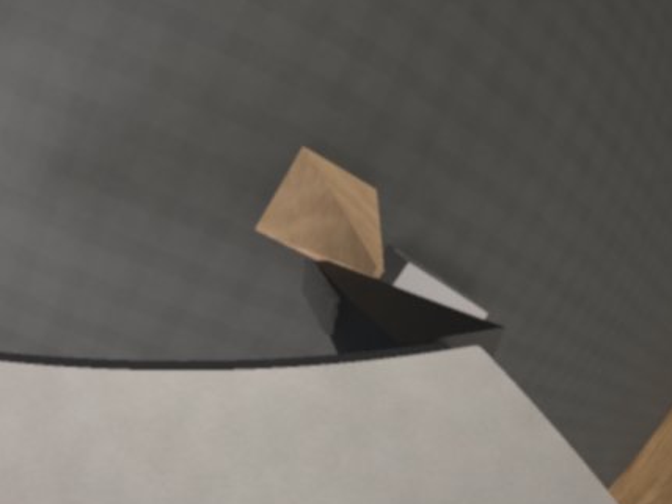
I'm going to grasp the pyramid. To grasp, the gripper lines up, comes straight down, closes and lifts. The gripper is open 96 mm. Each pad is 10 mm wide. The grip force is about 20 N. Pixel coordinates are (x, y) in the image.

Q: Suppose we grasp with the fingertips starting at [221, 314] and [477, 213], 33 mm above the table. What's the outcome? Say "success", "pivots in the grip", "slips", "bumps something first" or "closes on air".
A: slips
